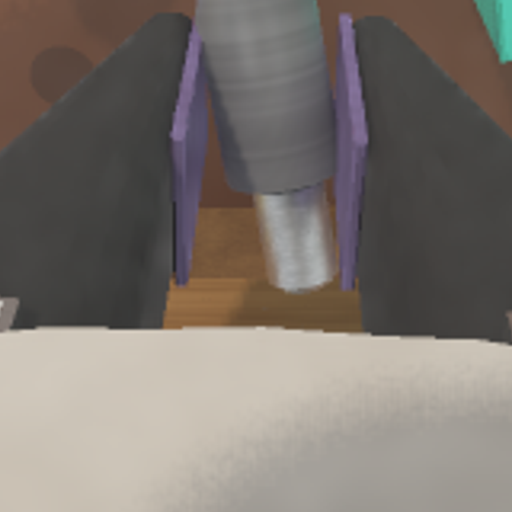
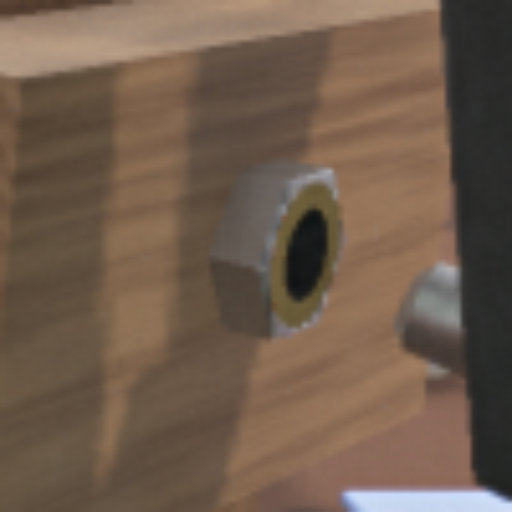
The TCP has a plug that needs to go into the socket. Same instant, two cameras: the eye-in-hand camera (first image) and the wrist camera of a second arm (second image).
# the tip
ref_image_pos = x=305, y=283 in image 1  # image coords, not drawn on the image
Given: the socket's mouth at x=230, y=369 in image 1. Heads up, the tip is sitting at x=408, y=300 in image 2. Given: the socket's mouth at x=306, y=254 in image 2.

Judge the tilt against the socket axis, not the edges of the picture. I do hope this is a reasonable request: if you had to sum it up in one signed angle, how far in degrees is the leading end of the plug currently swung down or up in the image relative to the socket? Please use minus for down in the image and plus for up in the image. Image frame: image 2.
+12.2°
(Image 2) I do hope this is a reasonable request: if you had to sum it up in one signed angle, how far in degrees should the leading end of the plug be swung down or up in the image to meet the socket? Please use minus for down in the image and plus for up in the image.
-12.2°
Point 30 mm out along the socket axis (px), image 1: x=223, y=172
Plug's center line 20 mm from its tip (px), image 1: x=276, y=121
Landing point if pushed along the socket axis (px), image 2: x=259, y=268
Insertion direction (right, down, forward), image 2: [-0.85, -0.18, 0.50]
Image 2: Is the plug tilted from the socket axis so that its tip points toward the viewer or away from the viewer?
Toward
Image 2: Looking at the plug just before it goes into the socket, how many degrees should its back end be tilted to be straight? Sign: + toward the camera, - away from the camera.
+13.2°
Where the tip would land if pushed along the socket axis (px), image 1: x=303, y=370
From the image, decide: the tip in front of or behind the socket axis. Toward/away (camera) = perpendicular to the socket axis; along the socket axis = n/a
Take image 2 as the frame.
In front
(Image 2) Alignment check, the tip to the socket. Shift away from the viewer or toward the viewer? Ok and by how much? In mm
Away, 8.7 mm
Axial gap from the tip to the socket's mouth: 14.4 mm
